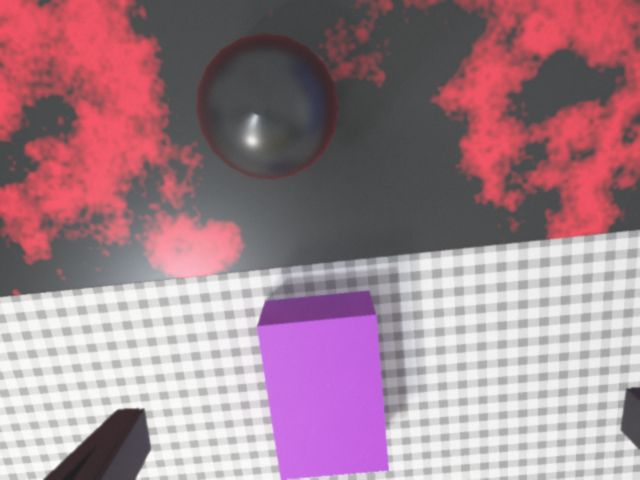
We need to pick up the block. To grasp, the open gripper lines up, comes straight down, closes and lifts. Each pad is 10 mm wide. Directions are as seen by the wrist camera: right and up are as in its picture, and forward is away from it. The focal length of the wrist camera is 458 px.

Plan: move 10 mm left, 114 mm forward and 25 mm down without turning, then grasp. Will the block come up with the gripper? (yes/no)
yes

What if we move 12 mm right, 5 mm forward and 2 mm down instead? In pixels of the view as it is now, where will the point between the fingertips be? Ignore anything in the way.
(434, 419)

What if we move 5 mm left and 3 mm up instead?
(359, 402)

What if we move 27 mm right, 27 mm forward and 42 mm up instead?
(470, 225)

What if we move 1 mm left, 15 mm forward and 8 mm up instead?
(371, 360)

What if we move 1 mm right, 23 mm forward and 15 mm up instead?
(373, 326)

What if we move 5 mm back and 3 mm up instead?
(386, 415)

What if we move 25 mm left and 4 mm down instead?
(263, 436)
